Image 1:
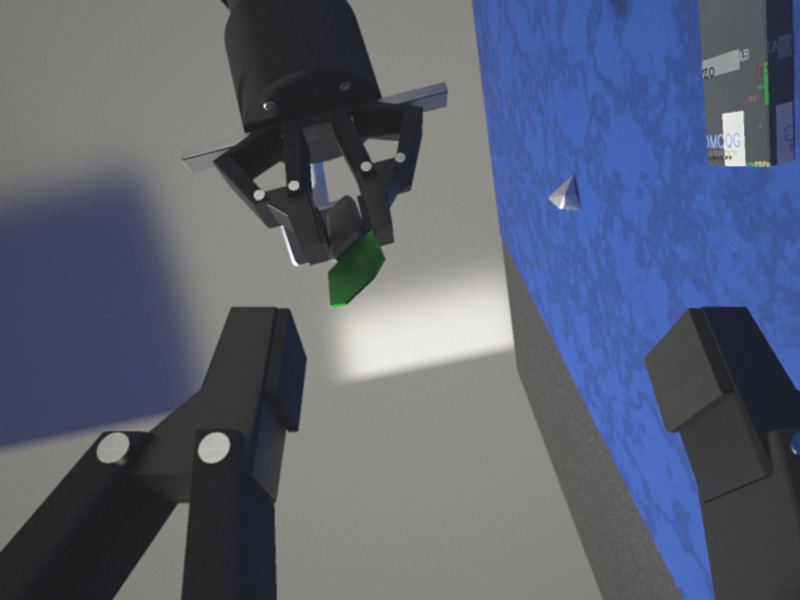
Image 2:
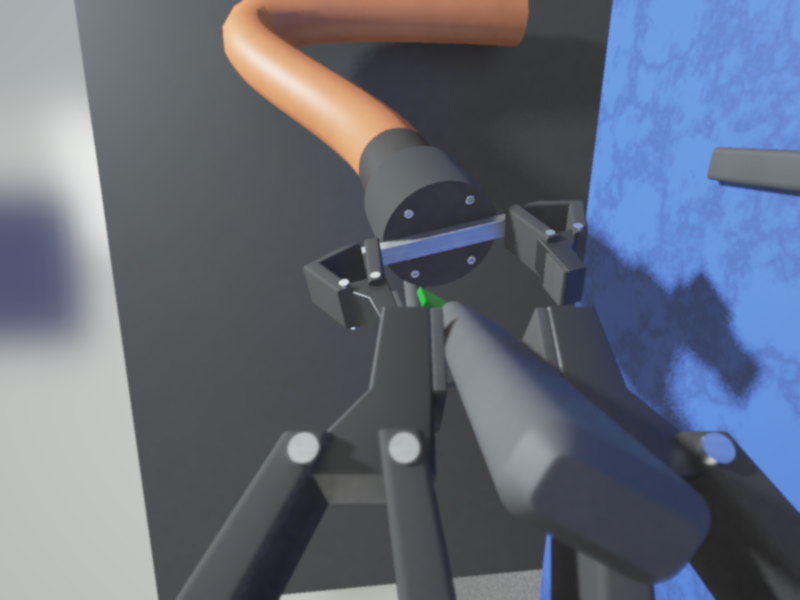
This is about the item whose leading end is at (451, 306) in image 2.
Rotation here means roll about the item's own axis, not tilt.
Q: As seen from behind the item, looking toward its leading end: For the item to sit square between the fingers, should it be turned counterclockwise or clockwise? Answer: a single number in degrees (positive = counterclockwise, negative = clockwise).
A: 30

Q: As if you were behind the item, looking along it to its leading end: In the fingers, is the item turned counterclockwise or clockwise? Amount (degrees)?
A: clockwise, 30 degrees

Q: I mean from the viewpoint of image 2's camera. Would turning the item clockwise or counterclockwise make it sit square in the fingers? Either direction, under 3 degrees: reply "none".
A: counterclockwise
